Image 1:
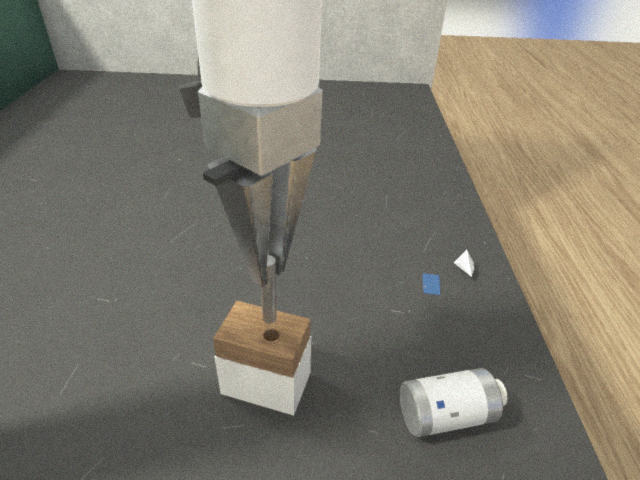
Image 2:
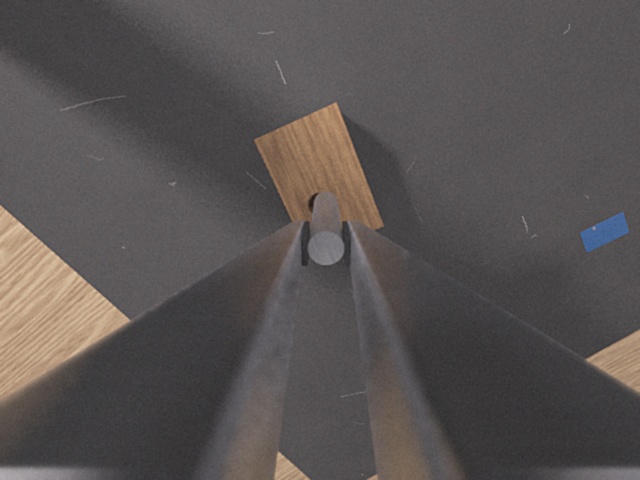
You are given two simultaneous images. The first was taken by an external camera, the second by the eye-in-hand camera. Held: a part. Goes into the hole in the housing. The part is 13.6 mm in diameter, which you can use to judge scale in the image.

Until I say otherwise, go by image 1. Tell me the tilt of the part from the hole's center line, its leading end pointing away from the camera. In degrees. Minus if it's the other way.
1

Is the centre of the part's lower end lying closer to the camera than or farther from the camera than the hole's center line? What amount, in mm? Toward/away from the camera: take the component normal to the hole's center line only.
Farther, 6.2 mm
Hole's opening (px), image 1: (271, 334)
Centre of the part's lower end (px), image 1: (269, 318)
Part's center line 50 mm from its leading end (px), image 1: (268, 280)
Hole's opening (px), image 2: (320, 205)
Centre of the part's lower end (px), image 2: (326, 202)
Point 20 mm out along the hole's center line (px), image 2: (319, 213)
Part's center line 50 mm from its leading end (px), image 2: (326, 229)
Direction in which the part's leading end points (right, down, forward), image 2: [0.00, -0.34, 0.94]
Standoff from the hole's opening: 16.1 mm
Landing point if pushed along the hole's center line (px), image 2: (325, 197)
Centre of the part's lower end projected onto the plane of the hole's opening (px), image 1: (270, 329)

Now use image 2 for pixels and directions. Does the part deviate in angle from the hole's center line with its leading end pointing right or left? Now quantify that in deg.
0 degrees
